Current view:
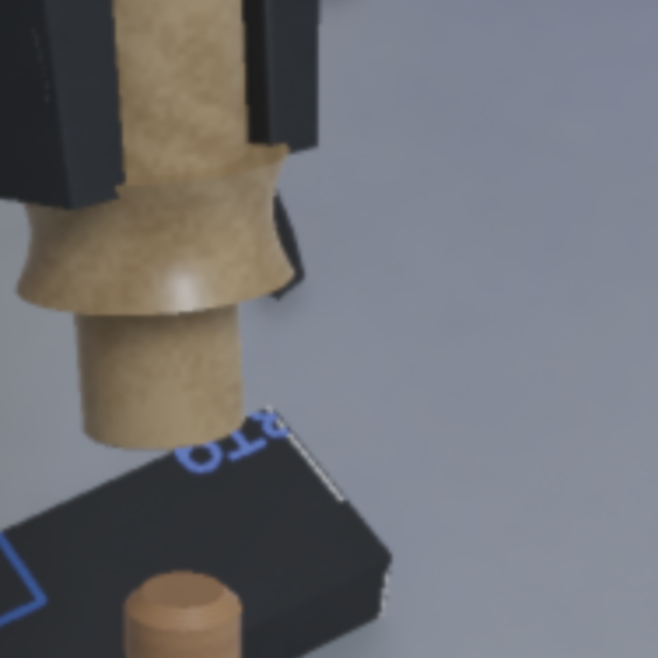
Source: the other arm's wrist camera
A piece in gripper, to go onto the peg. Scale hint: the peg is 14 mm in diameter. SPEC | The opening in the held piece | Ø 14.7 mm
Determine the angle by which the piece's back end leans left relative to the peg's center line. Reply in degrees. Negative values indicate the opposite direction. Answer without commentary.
+4
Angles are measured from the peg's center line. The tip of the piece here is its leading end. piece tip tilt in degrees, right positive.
4
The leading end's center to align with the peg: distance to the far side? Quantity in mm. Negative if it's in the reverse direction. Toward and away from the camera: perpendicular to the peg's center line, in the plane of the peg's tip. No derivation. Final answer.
-9.0
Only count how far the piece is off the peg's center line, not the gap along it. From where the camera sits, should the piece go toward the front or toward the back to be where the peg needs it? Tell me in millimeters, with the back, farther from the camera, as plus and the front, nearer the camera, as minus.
-9.0 mm
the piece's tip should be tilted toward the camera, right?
no
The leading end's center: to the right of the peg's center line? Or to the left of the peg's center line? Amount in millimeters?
2.5 mm left
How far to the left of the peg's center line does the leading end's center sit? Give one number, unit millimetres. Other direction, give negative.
+2.5
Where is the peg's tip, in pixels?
[182, 590]
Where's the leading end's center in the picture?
[163, 425]
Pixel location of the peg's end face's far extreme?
[182, 572]
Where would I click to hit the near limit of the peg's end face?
[182, 608]
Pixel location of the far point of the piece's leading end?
[164, 402]
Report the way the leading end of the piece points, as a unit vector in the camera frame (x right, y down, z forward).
[0.06, 0.91, 0.40]
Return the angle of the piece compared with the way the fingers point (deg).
0
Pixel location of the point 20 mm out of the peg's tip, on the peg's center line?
[184, 434]
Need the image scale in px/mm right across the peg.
8.3
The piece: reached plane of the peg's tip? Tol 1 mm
No
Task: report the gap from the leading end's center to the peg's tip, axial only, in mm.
17.7
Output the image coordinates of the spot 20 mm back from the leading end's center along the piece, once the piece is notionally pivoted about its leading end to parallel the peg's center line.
[163, 263]
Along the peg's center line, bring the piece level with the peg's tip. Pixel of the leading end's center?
[162, 558]
